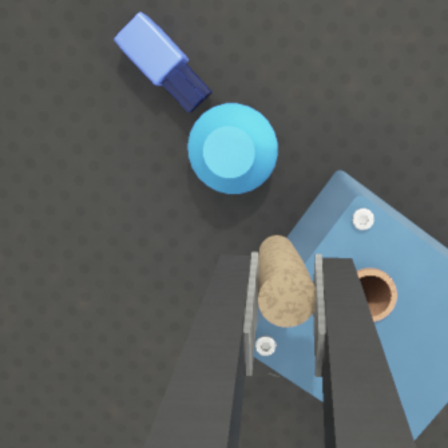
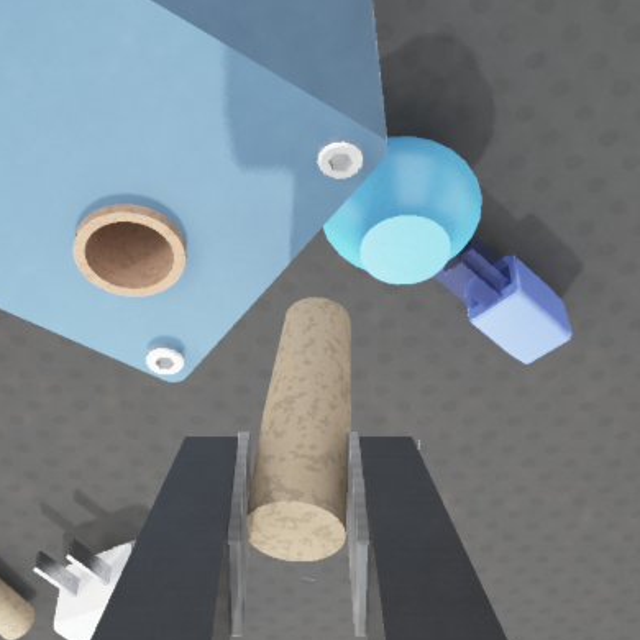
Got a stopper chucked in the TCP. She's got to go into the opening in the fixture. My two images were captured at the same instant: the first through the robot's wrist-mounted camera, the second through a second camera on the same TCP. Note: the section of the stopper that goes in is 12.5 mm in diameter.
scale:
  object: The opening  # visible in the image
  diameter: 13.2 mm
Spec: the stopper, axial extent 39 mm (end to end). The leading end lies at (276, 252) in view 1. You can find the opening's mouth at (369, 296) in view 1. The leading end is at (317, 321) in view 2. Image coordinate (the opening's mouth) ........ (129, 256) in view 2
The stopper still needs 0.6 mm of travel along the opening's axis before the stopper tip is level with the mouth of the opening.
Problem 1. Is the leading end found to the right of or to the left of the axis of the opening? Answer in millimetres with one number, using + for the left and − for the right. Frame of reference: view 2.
-29
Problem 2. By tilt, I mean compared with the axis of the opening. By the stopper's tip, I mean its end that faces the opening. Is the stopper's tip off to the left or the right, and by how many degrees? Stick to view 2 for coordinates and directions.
The right, 5°
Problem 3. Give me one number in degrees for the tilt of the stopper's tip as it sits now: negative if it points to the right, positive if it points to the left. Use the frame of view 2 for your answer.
-5°
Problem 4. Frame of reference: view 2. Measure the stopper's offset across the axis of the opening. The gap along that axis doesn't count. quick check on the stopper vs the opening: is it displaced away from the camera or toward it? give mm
away from the camera, 10 mm
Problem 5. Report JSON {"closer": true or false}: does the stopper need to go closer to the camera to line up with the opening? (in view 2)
{"closer": true}
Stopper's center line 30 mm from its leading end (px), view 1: (284, 285)
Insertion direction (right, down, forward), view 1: [-0.03, -0.24, 0.97]
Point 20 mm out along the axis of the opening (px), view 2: (112, 354)
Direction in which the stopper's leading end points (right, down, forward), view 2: [0.09, -0.68, 0.73]
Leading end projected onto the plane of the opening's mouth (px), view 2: (317, 318)
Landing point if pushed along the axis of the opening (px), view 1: (276, 251)
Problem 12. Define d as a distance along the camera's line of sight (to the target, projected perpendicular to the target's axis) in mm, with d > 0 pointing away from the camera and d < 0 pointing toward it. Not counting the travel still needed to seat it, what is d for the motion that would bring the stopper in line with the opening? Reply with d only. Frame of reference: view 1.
19
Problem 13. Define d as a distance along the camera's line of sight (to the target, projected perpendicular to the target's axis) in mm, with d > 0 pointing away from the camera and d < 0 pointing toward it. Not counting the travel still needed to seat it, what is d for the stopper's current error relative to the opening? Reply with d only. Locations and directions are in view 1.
-19
